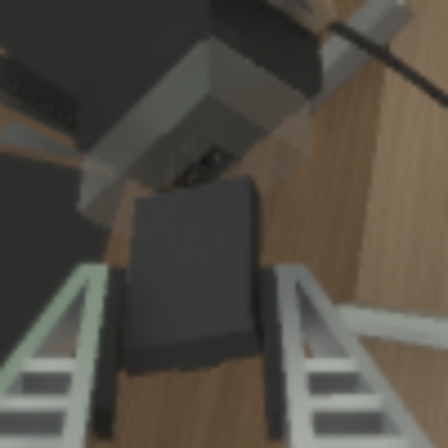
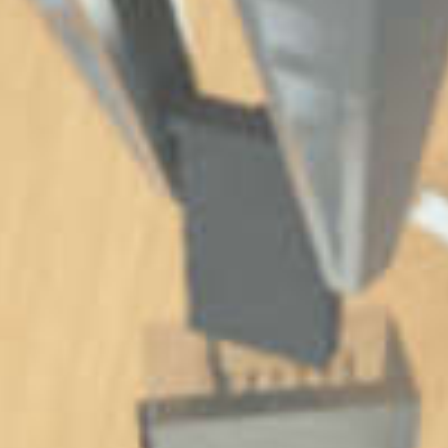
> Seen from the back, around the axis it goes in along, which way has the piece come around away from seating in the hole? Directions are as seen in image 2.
Clockwise

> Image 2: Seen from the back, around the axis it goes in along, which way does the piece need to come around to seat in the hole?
Counterclockwise

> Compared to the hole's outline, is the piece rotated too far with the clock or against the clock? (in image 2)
with

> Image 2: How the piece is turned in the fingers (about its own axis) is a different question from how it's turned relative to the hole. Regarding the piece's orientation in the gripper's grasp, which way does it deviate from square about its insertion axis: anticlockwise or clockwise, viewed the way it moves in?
Anticlockwise

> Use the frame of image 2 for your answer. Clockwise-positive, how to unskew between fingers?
+18°

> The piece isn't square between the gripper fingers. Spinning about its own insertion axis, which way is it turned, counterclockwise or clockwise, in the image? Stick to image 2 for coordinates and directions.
counterclockwise

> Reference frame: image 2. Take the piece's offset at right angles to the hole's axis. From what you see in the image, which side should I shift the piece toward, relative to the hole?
The right

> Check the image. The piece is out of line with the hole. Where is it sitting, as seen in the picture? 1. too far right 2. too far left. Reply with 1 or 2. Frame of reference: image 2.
2
